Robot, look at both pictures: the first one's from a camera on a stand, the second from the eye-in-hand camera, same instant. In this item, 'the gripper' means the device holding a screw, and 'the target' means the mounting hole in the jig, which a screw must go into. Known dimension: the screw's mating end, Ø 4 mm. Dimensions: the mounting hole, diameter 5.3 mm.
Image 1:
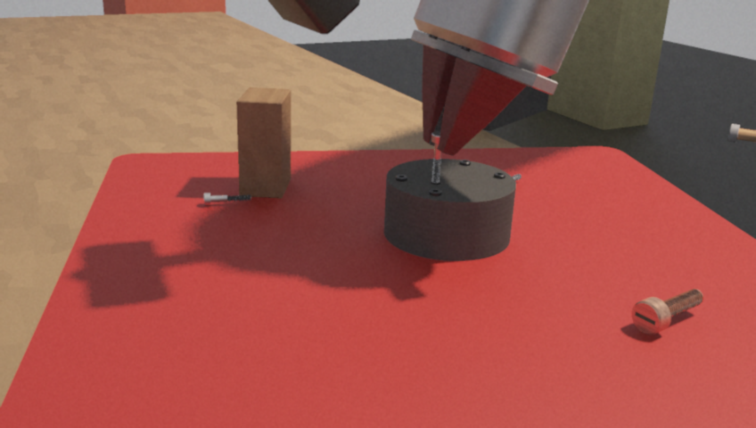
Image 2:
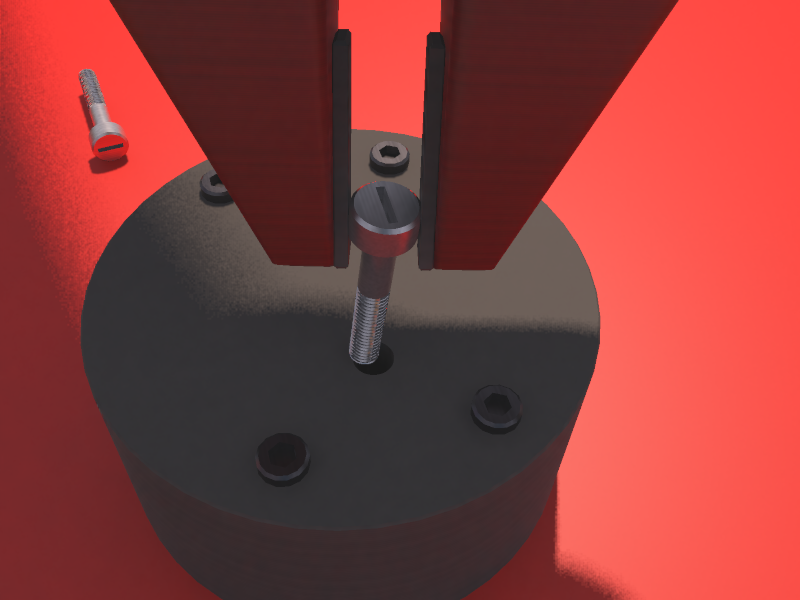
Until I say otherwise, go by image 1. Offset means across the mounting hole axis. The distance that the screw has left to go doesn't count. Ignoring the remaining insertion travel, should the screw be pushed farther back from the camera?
No.

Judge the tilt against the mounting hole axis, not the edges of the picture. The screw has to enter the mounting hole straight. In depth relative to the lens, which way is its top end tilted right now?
Toward the lens
